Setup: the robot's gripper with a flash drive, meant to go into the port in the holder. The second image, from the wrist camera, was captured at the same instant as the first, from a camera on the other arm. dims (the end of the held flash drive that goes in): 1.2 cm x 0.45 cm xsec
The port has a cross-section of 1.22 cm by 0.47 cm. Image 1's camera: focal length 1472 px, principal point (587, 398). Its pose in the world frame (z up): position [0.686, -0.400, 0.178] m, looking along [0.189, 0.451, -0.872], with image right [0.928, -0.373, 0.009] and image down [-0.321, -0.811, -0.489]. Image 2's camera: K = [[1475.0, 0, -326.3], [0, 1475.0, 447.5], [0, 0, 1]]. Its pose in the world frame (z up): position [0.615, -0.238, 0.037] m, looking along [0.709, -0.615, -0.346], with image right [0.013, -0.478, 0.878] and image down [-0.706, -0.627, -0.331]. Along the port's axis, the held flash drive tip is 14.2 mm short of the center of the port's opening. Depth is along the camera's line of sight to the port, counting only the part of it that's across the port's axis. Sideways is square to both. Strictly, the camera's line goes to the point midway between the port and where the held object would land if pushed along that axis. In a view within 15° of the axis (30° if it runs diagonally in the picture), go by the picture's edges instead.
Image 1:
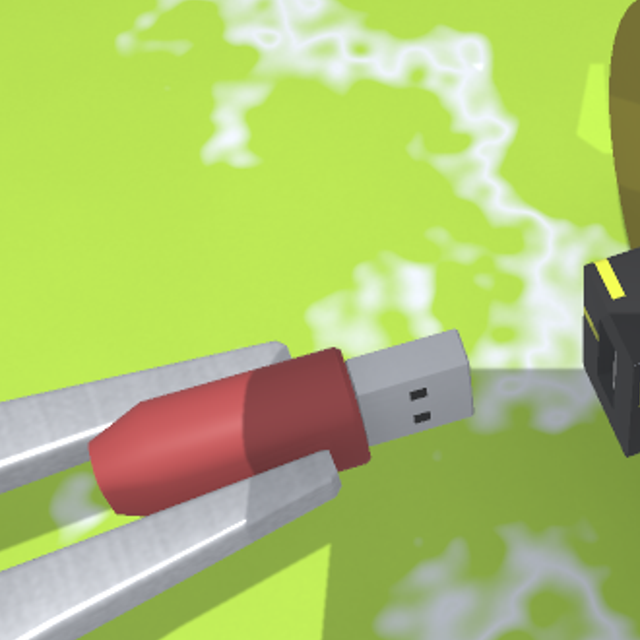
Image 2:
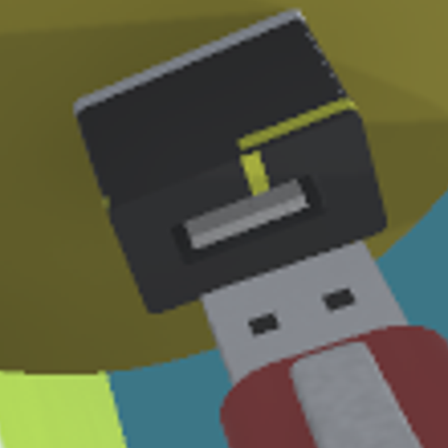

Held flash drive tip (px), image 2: (285, 288)
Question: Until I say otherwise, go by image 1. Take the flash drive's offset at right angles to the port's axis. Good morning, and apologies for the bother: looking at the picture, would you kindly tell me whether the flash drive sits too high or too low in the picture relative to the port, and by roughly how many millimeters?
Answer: Too high, by 4 mm
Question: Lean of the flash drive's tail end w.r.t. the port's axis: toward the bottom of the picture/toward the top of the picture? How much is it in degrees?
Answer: Up, 2 degrees
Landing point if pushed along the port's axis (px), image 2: (237, 181)
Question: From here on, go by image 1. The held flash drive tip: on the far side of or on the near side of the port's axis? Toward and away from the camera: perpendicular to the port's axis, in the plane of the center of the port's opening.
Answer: Far side
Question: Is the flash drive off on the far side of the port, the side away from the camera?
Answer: Yes
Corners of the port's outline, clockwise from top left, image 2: (169, 228), (316, 171), (328, 212), (184, 266)
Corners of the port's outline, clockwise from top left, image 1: (598, 316), (616, 352), (613, 410), (597, 375)
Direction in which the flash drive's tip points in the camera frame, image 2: [0.03, -0.68, 0.74]
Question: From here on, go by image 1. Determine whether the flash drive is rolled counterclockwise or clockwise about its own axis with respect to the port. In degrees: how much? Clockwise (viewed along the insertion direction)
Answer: Clockwise, 2 degrees
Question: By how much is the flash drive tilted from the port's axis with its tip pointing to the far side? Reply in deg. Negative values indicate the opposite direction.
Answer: -1
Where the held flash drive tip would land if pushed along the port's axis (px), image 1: (590, 330)
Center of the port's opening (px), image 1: (606, 364)
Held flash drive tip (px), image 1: (466, 372)
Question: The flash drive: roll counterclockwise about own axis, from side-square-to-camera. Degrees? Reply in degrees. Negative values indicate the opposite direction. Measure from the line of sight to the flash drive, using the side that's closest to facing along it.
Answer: +28
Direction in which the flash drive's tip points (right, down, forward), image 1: [0.94, -0.28, 0.17]
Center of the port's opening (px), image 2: (248, 220)
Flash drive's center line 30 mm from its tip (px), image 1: (185, 454)
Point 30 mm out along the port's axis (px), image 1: (335, 457)
